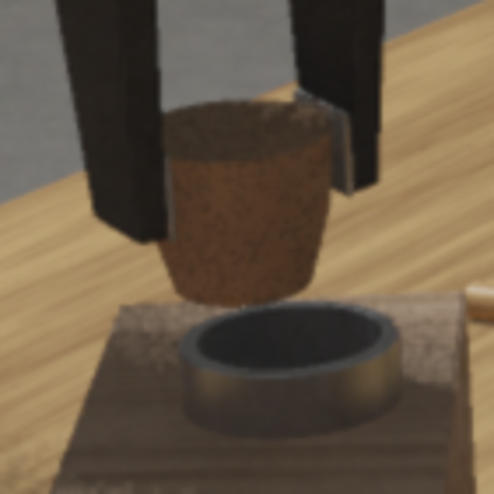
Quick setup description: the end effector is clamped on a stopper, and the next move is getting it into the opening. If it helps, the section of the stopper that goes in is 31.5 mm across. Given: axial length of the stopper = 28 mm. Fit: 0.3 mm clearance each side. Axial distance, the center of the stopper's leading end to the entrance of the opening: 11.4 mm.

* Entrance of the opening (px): (289, 336)
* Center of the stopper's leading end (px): (243, 282)
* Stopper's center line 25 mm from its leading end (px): (234, 147)
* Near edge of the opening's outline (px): (292, 368)
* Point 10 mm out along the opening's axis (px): (286, 283)
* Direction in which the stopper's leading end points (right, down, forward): [-0.02, 0.94, 0.33]
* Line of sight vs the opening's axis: 70°
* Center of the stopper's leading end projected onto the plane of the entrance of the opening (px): (248, 343)

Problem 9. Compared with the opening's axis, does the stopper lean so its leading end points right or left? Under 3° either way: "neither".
neither

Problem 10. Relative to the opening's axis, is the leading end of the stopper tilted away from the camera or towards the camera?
Away

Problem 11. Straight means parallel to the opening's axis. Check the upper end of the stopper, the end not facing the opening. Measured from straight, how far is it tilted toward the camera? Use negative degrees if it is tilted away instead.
2°

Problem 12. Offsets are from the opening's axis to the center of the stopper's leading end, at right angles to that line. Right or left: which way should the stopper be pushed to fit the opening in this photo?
It should be pushed to the right.

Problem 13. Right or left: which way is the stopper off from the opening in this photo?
It's off to the left.
